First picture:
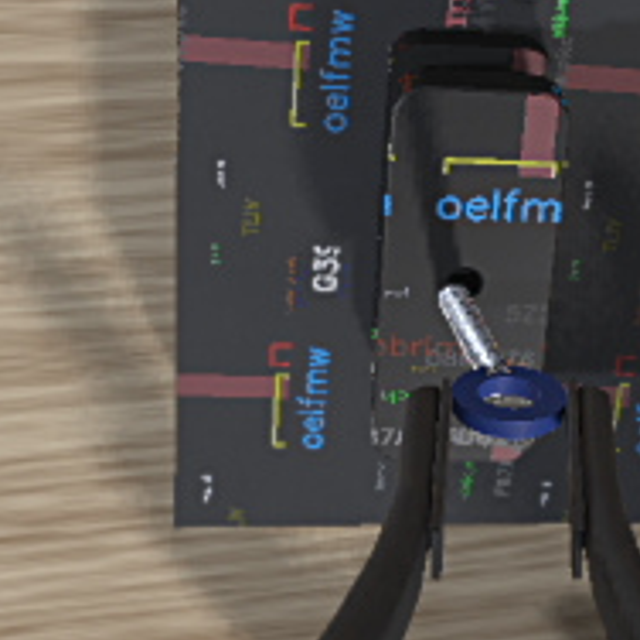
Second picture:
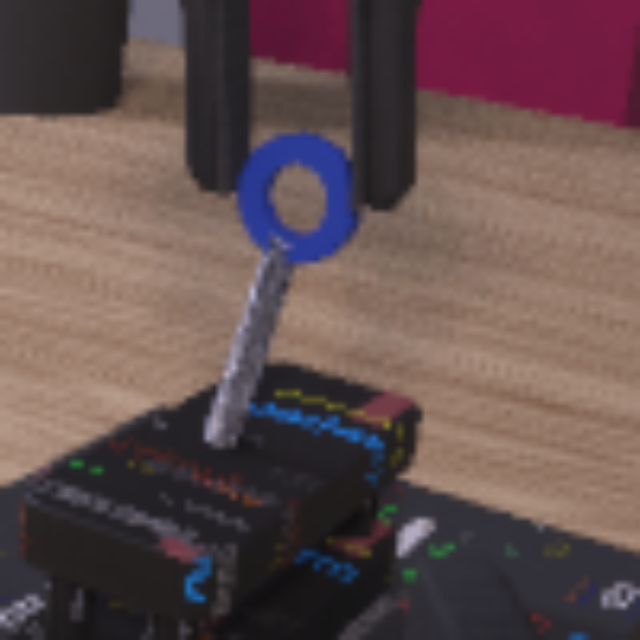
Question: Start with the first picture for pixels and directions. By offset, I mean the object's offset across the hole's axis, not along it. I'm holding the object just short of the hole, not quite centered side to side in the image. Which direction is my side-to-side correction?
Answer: Rightward.

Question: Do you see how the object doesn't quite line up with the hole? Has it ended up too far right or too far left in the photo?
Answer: It's ended up too far left.

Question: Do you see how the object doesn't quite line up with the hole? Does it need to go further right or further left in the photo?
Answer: It needs to go further right.

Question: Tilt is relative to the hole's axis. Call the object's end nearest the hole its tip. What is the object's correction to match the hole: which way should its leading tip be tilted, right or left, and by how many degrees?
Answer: Right, 10 degrees

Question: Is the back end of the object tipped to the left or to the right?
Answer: right

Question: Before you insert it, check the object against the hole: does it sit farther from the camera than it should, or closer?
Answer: Farther

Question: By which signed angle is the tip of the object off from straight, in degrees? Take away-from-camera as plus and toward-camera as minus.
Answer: +2°
